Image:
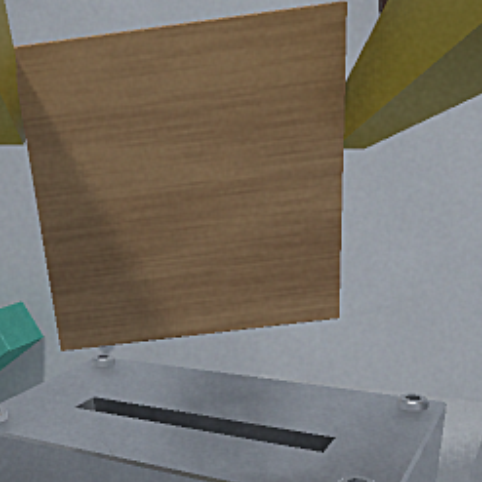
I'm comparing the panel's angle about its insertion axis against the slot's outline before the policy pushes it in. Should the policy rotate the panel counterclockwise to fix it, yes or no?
No.
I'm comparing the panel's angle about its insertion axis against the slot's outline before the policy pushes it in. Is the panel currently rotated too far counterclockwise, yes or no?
Yes.
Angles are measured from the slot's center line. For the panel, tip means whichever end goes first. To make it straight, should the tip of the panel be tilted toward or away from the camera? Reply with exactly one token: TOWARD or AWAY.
TOWARD
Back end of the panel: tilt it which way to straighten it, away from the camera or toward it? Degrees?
Away from the camera, 5.1°
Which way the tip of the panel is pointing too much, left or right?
It points too much to the right.
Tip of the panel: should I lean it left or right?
Left.
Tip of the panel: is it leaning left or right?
Right.
